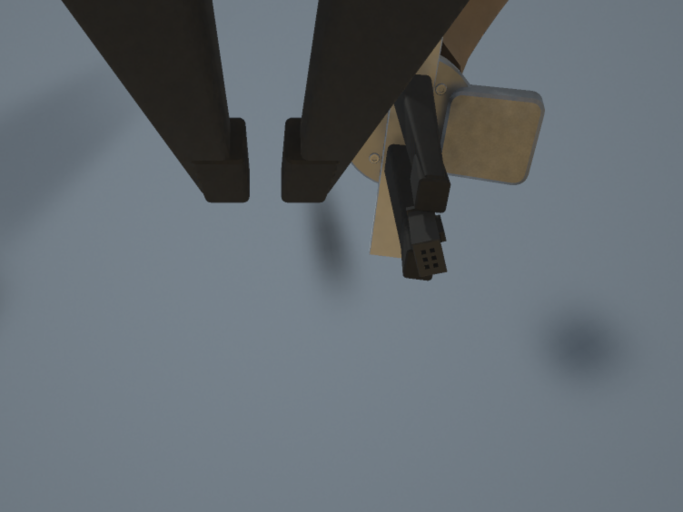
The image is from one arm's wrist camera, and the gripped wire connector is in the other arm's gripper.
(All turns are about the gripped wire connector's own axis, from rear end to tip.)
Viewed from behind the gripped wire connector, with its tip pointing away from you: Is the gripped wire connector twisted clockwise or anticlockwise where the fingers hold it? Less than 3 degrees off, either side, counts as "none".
Clockwise

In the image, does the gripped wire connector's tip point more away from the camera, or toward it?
Toward

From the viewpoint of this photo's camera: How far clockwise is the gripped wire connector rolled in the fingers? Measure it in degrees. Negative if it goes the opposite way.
-21

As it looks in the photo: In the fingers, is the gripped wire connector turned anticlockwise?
Yes

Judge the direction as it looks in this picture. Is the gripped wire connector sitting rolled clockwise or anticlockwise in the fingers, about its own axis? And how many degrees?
21 degrees anticlockwise
